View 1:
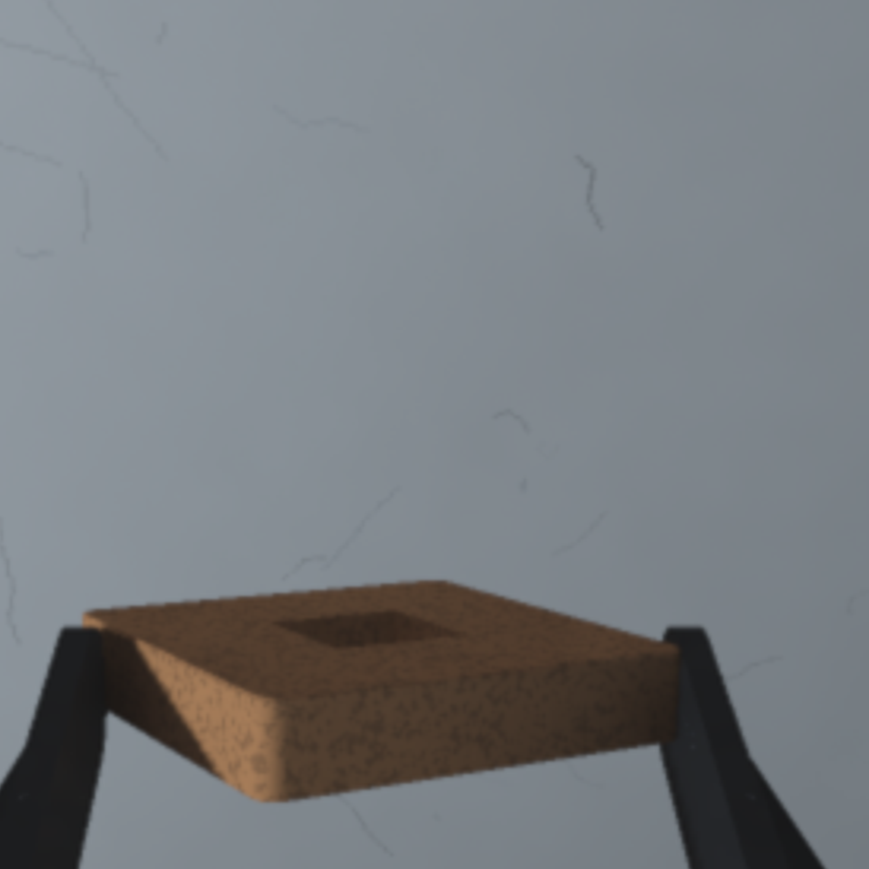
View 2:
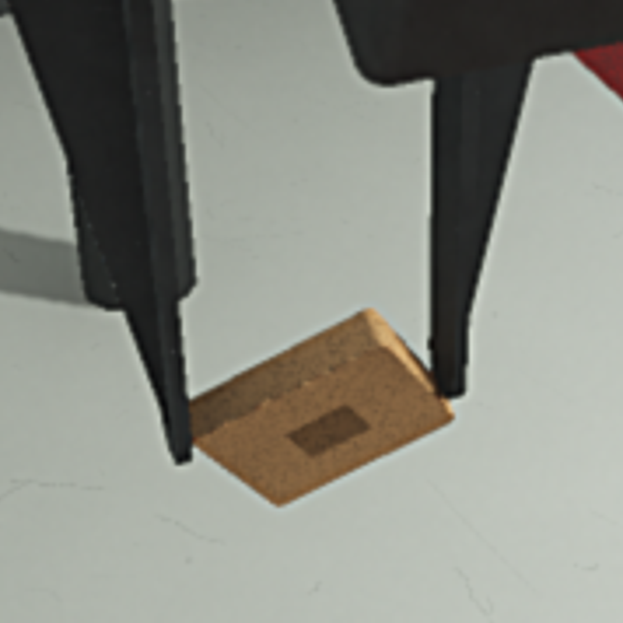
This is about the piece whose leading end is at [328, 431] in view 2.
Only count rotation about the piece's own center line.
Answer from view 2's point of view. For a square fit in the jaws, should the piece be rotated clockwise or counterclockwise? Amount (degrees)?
29.0° clockwise
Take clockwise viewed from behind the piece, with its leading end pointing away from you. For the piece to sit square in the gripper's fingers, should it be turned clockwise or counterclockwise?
counterclockwise
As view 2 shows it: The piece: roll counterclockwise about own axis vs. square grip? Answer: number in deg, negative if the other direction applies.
29.0
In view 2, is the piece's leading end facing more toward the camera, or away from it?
toward
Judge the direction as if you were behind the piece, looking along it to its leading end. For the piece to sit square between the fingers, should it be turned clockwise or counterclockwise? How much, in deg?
29.0° counterclockwise
